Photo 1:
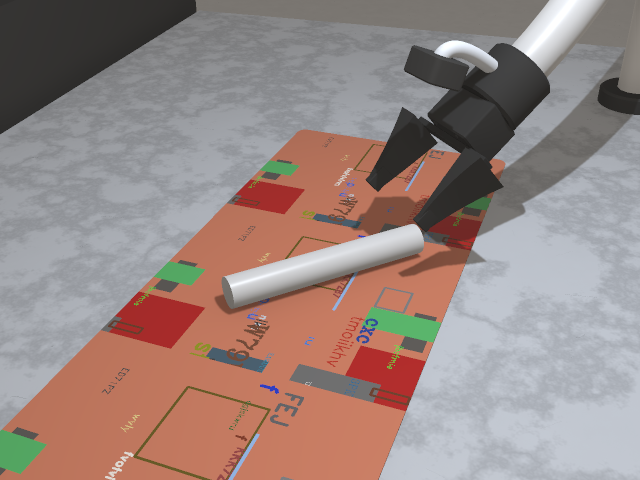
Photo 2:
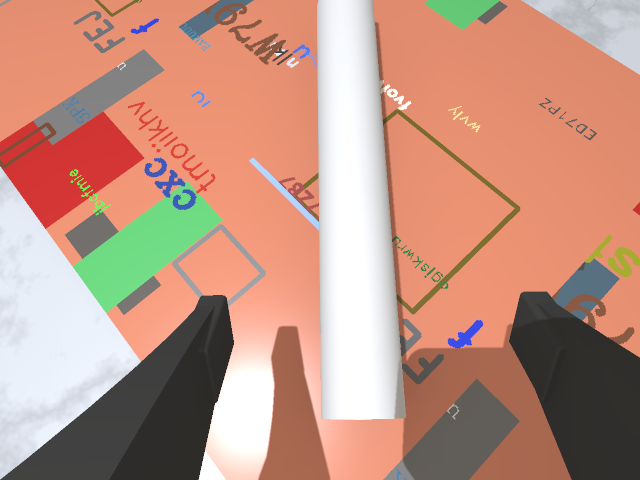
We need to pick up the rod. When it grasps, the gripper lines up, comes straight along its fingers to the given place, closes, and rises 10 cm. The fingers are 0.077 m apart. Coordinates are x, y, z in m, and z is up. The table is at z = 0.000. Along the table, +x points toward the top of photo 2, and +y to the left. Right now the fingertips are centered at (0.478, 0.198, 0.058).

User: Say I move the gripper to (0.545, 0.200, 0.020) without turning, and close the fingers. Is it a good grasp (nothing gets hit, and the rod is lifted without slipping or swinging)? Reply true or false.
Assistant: true
